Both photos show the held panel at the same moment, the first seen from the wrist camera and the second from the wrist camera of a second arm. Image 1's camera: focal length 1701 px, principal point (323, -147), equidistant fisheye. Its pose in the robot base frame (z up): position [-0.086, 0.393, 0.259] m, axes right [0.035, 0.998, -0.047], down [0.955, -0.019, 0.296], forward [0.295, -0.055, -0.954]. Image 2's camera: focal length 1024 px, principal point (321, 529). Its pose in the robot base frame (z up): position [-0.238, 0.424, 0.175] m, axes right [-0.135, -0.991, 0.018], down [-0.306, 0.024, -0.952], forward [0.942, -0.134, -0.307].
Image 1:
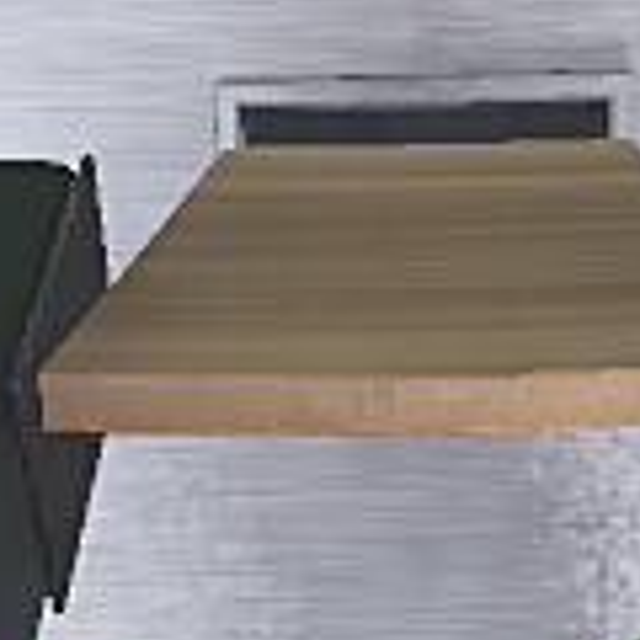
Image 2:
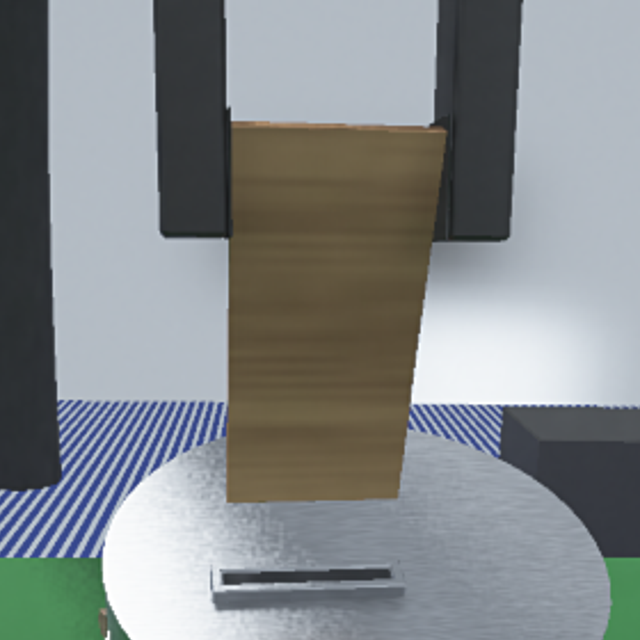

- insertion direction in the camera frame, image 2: [-0.06, 0.80, 0.60]
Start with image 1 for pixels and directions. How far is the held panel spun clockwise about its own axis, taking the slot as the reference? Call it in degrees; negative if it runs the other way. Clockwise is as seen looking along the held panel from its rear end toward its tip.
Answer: 0
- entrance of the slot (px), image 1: (426, 125)
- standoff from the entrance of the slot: 22.9 mm
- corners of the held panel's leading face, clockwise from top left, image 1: (225, 147), (630, 138), (631, 169), (226, 179)
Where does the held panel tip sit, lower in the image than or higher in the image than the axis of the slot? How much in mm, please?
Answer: lower, 0.6 mm
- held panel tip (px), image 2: (312, 497)
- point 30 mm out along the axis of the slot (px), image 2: (315, 473)
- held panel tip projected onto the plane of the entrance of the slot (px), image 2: (307, 572)
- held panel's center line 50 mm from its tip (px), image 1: (430, 264)
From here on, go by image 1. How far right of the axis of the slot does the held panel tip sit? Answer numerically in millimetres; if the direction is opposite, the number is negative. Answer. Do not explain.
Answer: +0.2
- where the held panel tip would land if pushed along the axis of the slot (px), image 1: (427, 130)
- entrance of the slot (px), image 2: (308, 574)
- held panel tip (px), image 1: (428, 160)
